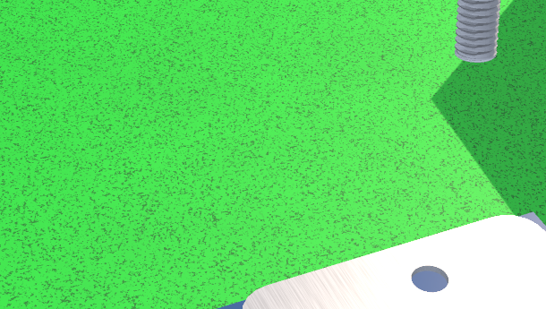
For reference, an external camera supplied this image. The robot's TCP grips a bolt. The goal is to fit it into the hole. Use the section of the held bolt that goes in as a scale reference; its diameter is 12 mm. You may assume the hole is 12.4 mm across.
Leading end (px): (475, 54)
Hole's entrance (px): (429, 278)
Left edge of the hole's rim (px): (411, 275)
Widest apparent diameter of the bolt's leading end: 42 px
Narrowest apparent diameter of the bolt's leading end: 17 px
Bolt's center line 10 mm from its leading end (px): (477, 20)
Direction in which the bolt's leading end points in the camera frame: [0.00, 0.85, 0.52]
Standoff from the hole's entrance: 89 mm
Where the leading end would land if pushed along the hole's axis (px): (439, 280)
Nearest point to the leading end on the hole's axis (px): (464, 53)
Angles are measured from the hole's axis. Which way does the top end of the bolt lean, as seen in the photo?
Left
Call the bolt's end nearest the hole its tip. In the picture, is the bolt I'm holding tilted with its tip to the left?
No
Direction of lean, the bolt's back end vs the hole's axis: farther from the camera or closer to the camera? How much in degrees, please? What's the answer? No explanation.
10° farther
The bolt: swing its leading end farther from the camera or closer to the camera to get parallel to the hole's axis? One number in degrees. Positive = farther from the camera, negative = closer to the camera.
10
